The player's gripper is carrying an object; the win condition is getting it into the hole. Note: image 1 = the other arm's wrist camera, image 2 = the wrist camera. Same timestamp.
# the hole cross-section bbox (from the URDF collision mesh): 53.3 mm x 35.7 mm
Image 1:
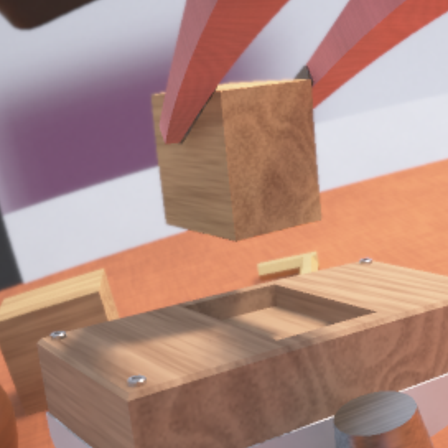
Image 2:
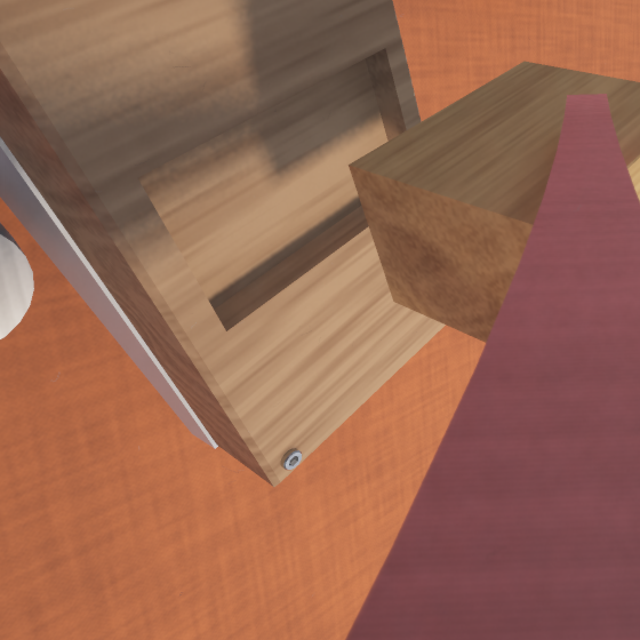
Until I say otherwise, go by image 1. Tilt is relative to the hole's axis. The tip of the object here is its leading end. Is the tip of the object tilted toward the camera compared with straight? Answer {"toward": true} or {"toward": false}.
{"toward": false}
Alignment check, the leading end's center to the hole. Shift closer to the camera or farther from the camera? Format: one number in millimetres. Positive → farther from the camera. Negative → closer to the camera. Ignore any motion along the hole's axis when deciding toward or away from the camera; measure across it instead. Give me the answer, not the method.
-14.9
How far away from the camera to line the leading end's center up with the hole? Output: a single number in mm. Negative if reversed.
-14.9
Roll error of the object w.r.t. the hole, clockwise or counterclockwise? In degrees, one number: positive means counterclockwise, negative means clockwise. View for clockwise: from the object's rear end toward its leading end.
-2.2
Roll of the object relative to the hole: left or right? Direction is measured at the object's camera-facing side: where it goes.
Left
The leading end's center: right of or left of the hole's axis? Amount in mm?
9.1 mm left
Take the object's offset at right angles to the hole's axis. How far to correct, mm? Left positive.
-9.1 mm
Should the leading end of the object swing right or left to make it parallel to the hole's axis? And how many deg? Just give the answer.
3.0° left
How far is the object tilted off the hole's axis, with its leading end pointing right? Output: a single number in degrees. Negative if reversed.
3.0
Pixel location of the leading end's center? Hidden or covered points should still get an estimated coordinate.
(240, 222)
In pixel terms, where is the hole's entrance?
(275, 308)
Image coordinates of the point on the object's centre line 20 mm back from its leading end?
(233, 158)
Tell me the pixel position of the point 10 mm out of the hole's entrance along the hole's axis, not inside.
(273, 276)
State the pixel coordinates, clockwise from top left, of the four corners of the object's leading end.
(165, 224), (243, 206), (322, 220), (235, 242)
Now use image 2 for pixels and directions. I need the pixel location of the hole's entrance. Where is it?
(309, 183)
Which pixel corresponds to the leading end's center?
(461, 174)
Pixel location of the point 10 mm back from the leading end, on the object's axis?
(499, 186)
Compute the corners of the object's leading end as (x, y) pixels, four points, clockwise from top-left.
(347, 164), (523, 60), (540, 182), (392, 301)
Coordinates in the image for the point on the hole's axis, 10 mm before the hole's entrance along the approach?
(343, 198)
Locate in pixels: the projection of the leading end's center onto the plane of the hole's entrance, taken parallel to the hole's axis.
(374, 143)
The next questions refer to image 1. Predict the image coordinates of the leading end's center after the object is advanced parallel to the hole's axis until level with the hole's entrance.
(245, 299)
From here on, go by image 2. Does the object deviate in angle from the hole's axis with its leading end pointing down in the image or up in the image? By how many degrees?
2.4° down
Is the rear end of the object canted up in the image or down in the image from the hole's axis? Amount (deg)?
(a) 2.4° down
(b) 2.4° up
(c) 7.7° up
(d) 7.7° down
b
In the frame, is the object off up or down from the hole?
up
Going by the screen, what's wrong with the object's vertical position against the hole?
It's high
